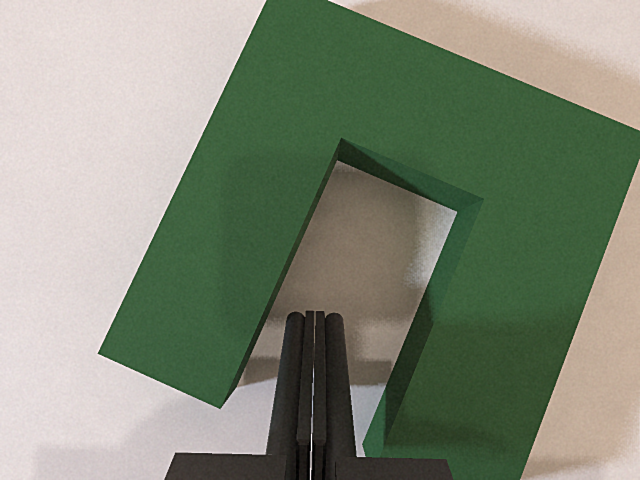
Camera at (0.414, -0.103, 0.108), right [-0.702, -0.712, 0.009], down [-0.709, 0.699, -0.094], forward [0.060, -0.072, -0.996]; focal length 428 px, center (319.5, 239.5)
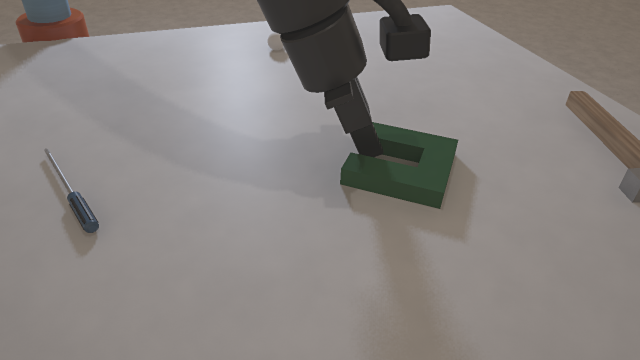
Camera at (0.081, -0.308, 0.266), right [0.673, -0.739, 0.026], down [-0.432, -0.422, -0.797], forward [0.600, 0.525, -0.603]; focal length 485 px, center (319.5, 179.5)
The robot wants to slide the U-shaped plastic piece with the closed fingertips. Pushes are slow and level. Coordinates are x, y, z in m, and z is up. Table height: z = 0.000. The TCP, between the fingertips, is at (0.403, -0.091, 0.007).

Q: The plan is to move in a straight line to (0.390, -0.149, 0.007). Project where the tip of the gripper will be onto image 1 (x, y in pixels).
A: (522, 218)

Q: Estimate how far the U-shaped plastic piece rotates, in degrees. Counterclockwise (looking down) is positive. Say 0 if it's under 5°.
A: 28

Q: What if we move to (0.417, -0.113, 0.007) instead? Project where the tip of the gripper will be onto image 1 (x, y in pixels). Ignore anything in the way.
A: (337, 240)
